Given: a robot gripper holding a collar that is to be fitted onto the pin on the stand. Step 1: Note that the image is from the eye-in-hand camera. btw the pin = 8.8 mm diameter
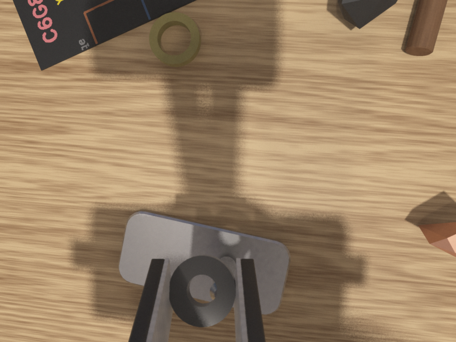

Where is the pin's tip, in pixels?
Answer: (220, 294)
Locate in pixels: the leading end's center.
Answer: (203, 287)
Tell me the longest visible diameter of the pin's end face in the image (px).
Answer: 13 px
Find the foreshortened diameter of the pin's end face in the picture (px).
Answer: 12 px
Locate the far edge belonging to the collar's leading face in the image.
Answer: (194, 321)
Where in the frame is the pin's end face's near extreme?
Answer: (222, 288)
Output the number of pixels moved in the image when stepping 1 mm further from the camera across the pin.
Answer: 2.6
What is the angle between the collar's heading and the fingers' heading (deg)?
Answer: 37.2 degrees
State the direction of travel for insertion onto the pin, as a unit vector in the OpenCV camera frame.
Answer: [0.08, -0.04, 1.00]
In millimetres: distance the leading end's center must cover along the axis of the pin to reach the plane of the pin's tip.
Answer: 11.4 mm
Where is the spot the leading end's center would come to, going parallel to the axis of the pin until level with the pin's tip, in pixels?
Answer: (208, 274)
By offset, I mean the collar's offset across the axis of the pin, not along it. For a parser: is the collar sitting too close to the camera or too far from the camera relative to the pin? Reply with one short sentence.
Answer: It is too close to the camera.
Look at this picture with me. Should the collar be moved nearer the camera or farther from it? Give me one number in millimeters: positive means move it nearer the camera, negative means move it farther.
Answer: -6.1 mm
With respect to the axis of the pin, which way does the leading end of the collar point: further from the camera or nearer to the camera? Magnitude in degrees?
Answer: Further, 13.4 degrees
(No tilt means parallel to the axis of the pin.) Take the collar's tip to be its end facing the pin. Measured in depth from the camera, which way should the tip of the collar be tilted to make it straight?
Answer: Toward the camera
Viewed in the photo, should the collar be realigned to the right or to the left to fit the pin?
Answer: Right
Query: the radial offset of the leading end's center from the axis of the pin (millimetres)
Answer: 8.8 mm
